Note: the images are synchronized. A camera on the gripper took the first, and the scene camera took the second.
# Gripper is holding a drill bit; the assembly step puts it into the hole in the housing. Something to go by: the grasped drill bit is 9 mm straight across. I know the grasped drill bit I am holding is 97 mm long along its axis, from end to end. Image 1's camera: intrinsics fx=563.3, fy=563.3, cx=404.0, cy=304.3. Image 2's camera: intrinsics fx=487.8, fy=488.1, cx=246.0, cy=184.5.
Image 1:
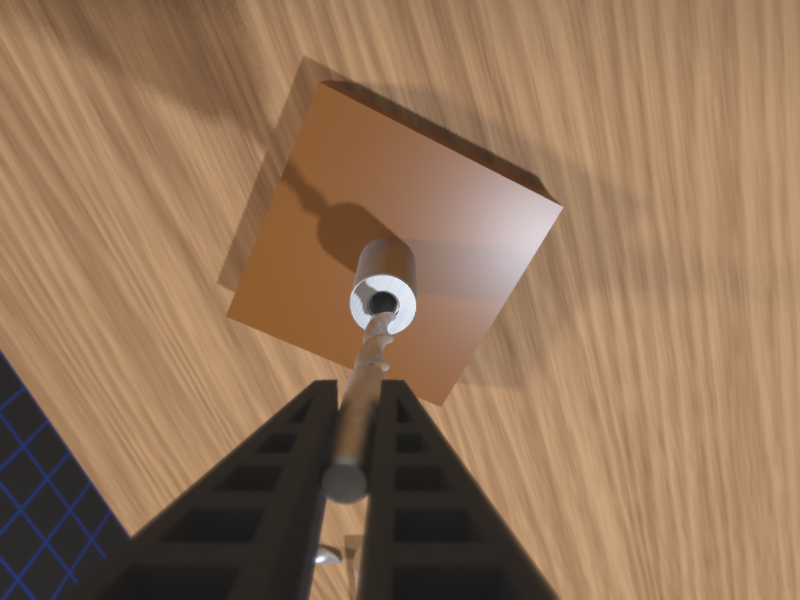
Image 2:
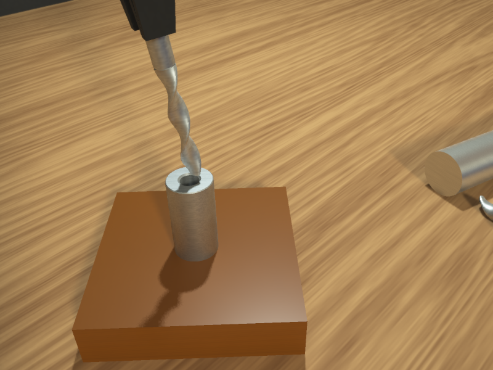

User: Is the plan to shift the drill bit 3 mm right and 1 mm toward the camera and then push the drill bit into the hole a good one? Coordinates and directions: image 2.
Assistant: No. That move goes the wrong way. Swing the drill bit's rear end 8.0° right and 4.2° away from the camera, pivoting on its leading end. Move the drill bit 3 mm left and 1 mm toward the camera. Then guide it straight in.
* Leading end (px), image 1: (383, 318)
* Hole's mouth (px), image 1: (383, 305)
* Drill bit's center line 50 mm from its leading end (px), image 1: (369, 374)
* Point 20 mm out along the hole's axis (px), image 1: (380, 332)
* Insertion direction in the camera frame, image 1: [0.01, -0.40, 0.92]
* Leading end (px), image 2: (194, 171)
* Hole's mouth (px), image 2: (189, 179)
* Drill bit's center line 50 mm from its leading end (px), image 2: (167, 74)
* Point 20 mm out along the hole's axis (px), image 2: (185, 141)
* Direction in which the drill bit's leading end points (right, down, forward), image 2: [0.15, 0.76, 0.64]
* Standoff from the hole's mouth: 3 mm
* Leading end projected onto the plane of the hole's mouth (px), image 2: (194, 177)
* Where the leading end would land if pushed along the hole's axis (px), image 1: (383, 313)

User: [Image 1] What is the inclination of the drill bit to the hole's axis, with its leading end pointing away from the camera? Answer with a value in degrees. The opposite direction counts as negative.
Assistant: 8.7

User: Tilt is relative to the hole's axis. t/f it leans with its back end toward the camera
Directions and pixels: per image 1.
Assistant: true
